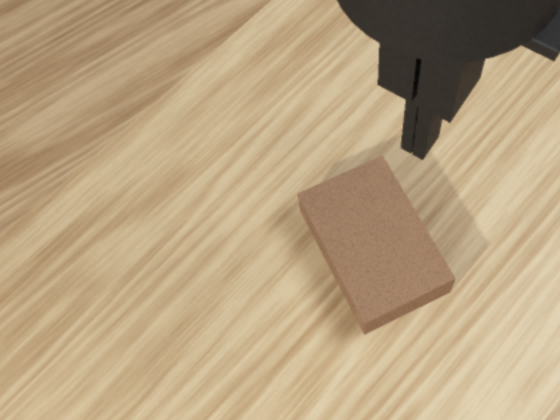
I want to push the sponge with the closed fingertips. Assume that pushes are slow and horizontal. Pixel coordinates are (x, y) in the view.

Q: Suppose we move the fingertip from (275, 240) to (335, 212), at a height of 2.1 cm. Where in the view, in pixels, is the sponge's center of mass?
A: (373, 242)

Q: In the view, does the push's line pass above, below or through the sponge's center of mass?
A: Above it

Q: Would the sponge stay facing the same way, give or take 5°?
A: No
